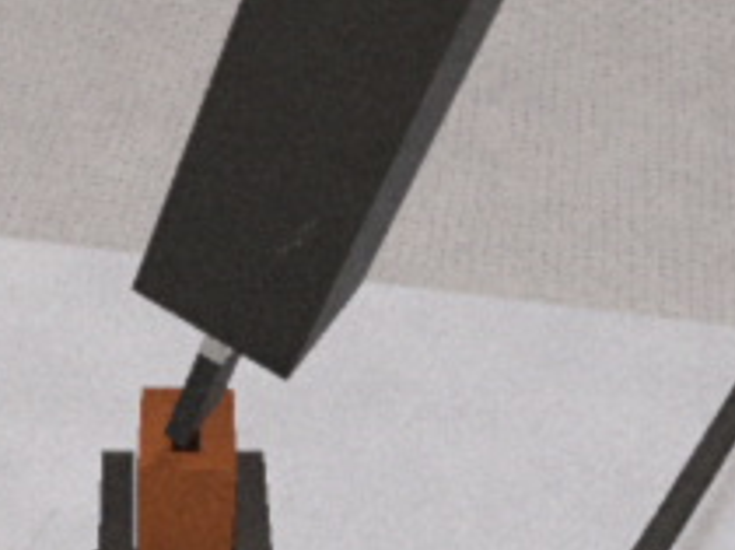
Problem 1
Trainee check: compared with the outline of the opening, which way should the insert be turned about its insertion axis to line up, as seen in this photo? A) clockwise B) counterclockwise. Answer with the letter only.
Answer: B

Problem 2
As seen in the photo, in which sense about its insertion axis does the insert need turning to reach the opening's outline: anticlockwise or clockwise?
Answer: anticlockwise

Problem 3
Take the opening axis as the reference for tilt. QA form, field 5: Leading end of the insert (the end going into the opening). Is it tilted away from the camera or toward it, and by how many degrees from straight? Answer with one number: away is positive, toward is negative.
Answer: 13°

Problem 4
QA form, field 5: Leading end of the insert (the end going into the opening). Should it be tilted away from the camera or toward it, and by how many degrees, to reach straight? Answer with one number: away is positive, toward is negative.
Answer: -13°

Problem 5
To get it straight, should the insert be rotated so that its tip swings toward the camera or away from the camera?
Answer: Toward the camera

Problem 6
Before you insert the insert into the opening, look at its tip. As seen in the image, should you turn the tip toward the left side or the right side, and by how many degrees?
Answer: The right side, 16 degrees

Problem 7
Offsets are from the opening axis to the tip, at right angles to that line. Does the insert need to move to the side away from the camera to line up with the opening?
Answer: Yes
